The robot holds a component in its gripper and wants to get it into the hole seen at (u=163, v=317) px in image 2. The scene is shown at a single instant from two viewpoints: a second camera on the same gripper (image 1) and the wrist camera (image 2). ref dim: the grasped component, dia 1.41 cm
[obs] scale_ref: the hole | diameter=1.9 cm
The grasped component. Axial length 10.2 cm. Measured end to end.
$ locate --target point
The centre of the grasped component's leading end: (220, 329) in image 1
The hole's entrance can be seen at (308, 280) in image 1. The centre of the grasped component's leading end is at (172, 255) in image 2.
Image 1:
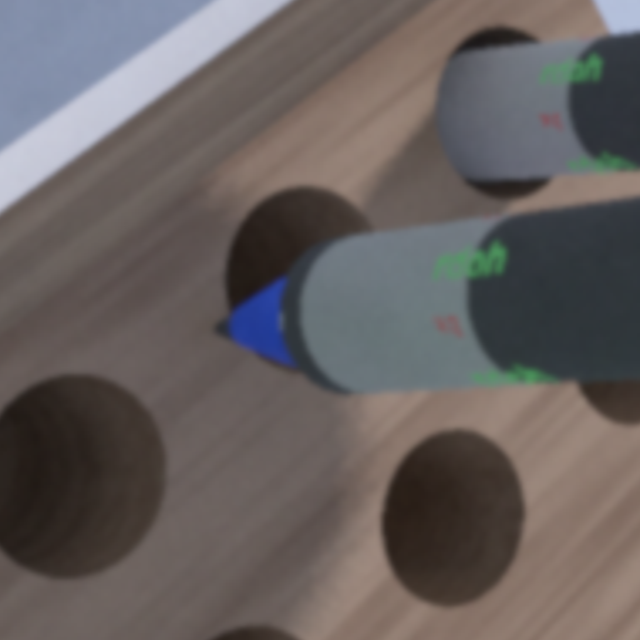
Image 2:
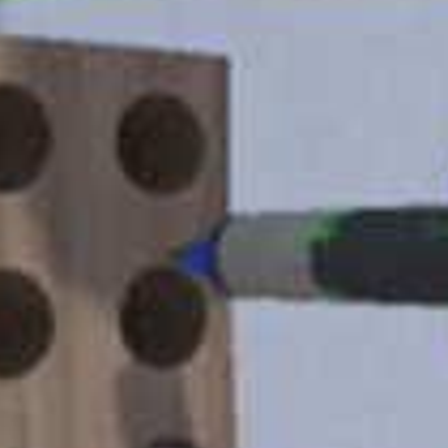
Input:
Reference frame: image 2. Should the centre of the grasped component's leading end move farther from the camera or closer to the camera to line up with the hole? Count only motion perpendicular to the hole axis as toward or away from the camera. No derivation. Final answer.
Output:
Closer
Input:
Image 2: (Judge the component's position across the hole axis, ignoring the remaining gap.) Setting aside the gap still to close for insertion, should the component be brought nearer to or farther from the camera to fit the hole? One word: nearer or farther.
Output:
nearer
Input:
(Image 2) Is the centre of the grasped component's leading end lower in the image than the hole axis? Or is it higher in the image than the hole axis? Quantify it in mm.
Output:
Higher, 11.0 mm
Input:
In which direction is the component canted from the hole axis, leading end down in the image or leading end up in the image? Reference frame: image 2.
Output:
Up
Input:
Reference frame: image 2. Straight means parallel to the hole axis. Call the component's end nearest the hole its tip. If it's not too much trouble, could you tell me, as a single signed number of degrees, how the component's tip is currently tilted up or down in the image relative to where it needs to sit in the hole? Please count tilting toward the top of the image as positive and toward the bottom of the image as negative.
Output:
+2°
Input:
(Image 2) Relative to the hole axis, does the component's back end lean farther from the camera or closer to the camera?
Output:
Farther
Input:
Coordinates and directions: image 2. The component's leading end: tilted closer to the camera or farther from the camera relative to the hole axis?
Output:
Closer
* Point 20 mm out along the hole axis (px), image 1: (428, 278)
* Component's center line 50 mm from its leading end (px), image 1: (546, 296)
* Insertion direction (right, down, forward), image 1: [-0.72, 0.00, 0.69]
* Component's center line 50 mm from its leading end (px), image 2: (350, 255)
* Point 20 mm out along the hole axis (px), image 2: (220, 319)
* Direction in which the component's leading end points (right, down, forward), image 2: [-0.74, -0.01, 0.68]
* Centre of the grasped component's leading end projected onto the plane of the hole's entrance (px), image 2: (171, 255)
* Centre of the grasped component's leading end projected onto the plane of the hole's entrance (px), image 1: (219, 329)
